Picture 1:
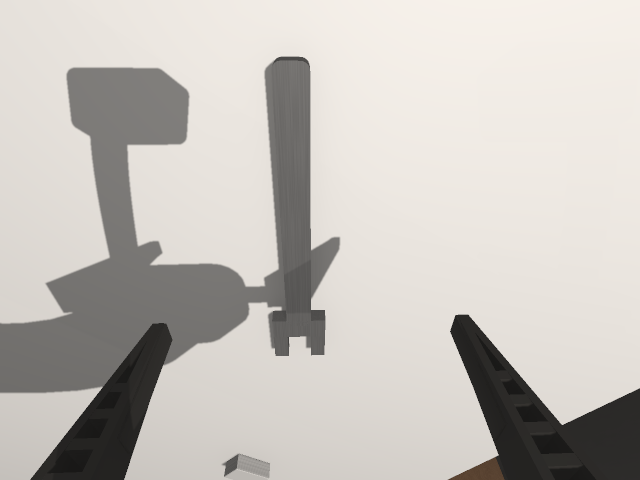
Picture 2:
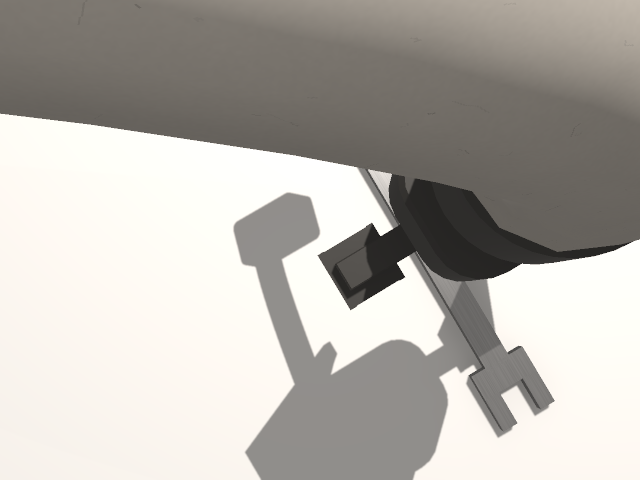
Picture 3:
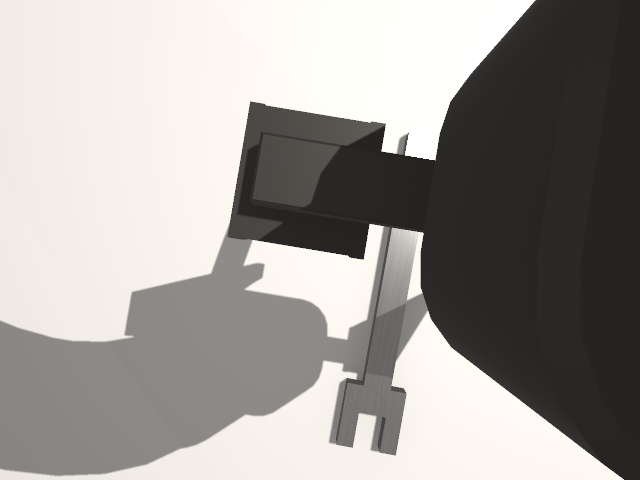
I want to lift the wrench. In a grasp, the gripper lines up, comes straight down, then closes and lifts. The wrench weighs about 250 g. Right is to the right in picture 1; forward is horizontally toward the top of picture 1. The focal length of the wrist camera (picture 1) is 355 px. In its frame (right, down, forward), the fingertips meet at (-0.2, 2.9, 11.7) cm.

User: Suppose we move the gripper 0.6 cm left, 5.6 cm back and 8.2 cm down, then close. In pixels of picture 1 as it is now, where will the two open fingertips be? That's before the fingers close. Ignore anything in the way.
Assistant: (224, 284) and (377, 280)

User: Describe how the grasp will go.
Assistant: It's held firmly, and lifts cleanly.

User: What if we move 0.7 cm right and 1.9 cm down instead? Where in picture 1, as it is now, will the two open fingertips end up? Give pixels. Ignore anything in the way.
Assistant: (205, 290) and (455, 283)

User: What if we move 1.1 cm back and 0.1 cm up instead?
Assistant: (177, 355) and (446, 347)
